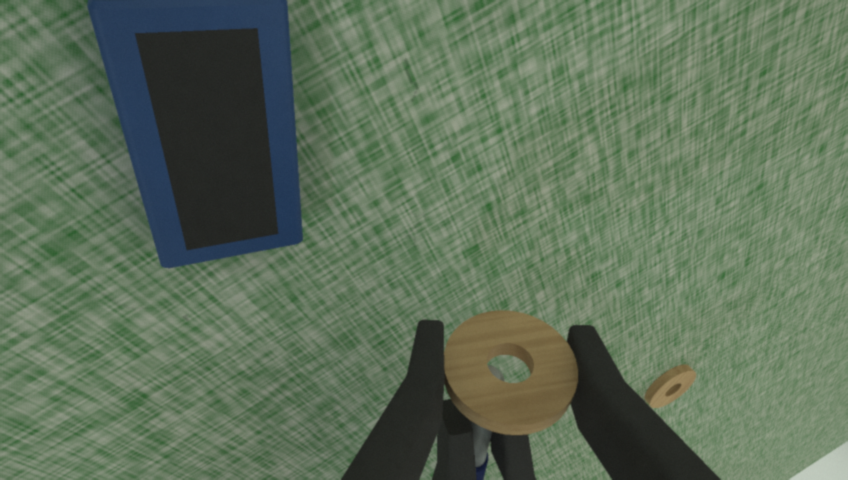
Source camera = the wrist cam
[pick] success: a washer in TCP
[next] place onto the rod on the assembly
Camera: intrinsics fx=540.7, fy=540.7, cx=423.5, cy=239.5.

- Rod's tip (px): (488, 376)
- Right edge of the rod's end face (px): (500, 379)
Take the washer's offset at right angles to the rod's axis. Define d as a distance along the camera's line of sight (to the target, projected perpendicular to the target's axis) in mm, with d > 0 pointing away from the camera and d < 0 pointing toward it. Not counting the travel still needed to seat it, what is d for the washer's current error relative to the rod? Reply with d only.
1.5
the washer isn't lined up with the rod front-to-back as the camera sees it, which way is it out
back, away from the camera
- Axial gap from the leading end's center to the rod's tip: 1.2 mm
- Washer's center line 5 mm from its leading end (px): (510, 362)
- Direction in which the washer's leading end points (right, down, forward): [-0.02, 0.73, 0.69]
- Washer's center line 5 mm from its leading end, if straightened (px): (510, 363)
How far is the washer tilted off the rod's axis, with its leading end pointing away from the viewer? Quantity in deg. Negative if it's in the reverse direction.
-4
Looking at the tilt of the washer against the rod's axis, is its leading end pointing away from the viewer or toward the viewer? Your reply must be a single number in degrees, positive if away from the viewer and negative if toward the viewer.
-4
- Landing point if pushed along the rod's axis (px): (507, 376)
